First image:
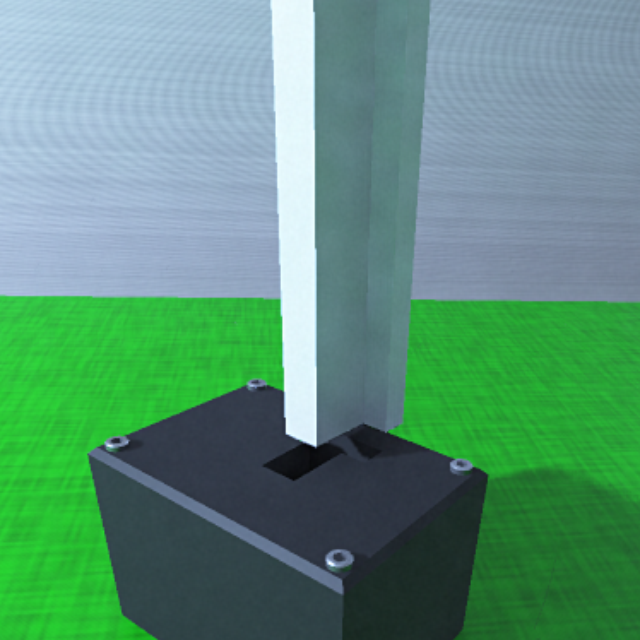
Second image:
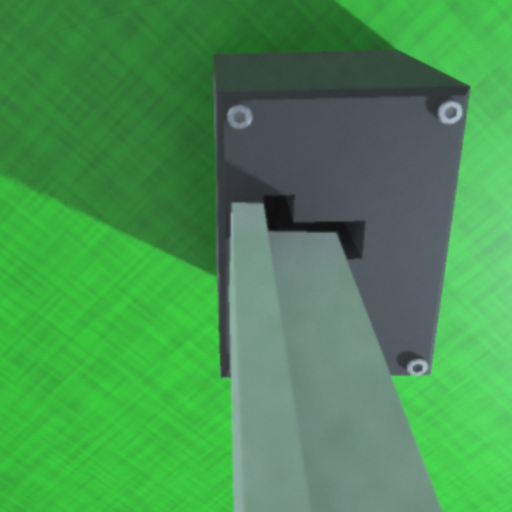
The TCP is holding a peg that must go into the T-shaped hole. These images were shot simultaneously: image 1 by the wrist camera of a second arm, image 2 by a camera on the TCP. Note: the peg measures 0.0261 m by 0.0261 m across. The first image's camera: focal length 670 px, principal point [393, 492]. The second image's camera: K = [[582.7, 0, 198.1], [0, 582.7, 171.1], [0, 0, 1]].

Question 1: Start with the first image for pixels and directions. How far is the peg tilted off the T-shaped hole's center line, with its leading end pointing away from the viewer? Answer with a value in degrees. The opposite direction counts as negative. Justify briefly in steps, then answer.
Leading end at [334, 427]
50 mm back along its center line: [336, 231]
If it were straight, that would be at [338, 233]
The difference has a component of 2.0 px away from the viewer
At about 1.0 px/mm, that's 2.0 / 1.0 = 2.0 mm
Its back end leans asin(2.0 / 50) = 2° that way, so its leading end points toward the viewer
So: -2

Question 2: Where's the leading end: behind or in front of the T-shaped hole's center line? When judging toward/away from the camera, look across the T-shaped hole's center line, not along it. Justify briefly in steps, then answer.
The first image: leading end at [334, 427], T-shaped hole at [312, 453]
The second image: leading end at [281, 248], T-shaped hole at [313, 241]
Let g be the gap along the axis, d the offset away from the first image's camera, and s the offset to the right in the first image
s ≈ 5.8 mm
In the first image it looks 6.9 mm out along the axis: 0.86 g + 0.5 d - 0.01 s = 6.9
In the second image it looks -8.0 mm across the axis (right is positive): -0.94 d - 0.33 s = -8.0
Solving: g = 4.3 mm, d = 6.5 mm
So: Behind
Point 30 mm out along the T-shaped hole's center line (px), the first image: [312, 344]
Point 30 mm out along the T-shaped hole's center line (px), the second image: [337, 305]
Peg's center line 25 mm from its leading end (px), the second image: [292, 306]
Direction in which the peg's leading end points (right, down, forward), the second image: [0.04, -0.38, 0.92]
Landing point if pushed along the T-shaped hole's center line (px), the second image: [279, 240]
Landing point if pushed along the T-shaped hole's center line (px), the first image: [334, 441]

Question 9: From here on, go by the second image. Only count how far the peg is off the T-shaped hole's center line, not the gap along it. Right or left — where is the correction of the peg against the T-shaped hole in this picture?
Right
